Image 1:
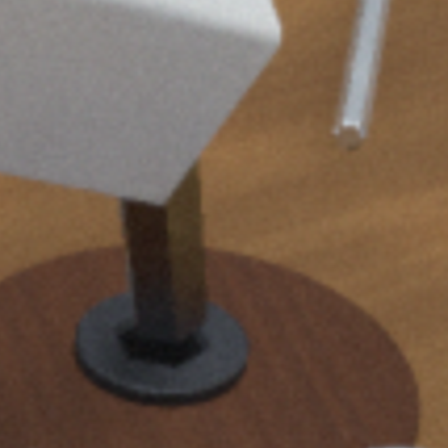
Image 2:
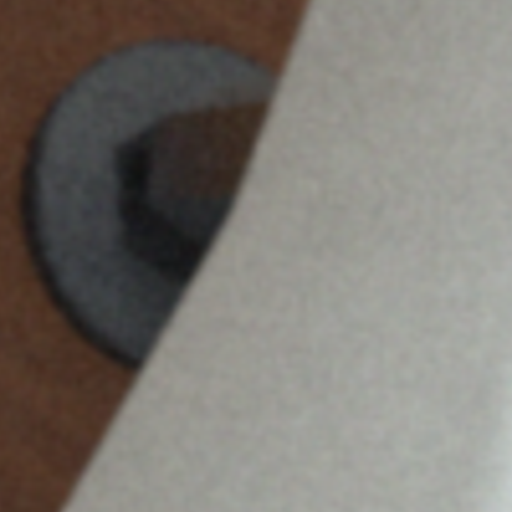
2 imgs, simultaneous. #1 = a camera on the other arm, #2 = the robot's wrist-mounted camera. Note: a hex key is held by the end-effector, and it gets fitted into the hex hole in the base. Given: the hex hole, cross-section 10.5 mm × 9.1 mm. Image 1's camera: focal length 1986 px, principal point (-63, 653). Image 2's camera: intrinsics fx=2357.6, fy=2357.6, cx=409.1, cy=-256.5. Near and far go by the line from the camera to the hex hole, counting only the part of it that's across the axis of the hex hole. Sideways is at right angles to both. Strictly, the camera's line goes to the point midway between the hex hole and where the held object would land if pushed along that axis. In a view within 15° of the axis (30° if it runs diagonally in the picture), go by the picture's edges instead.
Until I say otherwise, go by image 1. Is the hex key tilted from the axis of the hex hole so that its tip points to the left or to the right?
Right
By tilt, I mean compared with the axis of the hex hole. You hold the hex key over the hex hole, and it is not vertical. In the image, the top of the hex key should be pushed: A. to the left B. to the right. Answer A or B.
B
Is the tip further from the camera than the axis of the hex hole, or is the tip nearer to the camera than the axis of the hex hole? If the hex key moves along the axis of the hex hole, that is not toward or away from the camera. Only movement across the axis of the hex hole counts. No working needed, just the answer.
Further
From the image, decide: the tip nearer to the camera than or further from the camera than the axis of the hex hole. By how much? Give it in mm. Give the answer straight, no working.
1.0 mm further
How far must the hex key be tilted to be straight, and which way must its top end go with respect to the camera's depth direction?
15 degrees, top end away from the camera
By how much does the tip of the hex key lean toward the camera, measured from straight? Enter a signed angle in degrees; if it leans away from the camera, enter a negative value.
-15°
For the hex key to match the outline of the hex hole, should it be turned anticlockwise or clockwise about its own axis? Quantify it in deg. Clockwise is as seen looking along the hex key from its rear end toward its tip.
5° anticlockwise
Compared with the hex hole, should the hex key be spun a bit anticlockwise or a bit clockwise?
anticlockwise
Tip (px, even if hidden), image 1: (169, 316)
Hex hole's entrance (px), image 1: (162, 337)
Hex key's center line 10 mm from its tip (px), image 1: (164, 259)
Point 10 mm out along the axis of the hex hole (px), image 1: (170, 267)
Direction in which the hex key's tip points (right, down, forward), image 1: [0.15, 0.52, 0.84]
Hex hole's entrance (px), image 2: (200, 200)
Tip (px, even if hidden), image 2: (211, 168)
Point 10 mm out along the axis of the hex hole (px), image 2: (273, 143)
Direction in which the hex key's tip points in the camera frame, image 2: [-0.55, 0.19, 0.82]
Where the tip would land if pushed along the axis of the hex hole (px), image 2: (194, 181)
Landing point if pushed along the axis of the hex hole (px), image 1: (166, 333)
